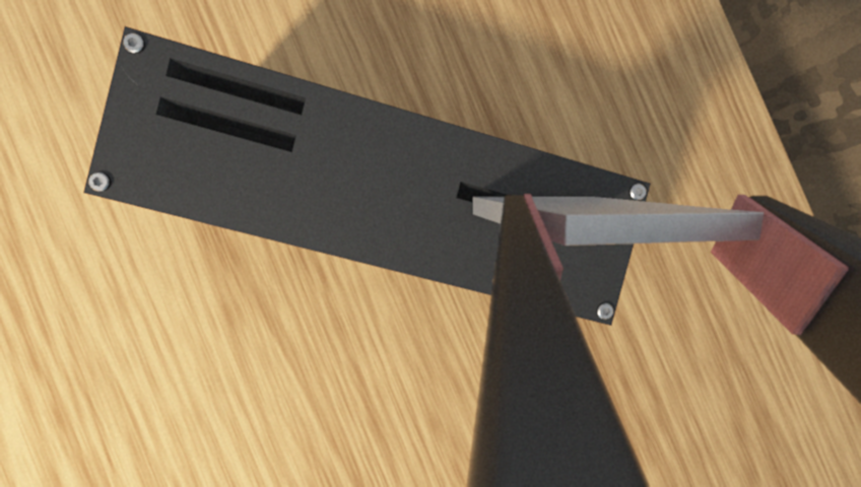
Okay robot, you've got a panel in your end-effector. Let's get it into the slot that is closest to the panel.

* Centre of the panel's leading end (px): (533, 205)
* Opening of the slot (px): (516, 206)
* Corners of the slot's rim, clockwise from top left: (460, 181), (576, 214), (571, 230), (455, 198)
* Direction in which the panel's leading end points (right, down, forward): [-0.18, -0.17, 0.97]
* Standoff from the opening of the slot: 3 mm
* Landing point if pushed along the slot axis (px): (530, 205)
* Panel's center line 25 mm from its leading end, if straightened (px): (559, 201)
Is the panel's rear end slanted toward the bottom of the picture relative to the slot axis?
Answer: Yes
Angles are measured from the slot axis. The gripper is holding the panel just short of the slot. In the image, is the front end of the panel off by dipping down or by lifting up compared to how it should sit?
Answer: up
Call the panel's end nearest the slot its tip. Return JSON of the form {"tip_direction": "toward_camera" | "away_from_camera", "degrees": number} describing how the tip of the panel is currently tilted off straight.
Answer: {"tip_direction": "toward_camera", "degrees": 3}
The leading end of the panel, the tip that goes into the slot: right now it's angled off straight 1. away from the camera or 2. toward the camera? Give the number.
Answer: 2
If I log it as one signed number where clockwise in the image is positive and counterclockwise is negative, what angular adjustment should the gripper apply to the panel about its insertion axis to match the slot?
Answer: 16°
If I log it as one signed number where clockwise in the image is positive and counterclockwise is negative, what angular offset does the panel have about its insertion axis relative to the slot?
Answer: -16°
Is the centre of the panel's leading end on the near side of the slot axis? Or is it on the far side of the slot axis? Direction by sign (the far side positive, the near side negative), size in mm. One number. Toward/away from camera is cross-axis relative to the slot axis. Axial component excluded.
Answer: 6
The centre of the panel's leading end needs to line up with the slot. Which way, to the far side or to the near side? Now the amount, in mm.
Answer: 6 mm to the near side
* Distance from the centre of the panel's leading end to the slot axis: 6 mm
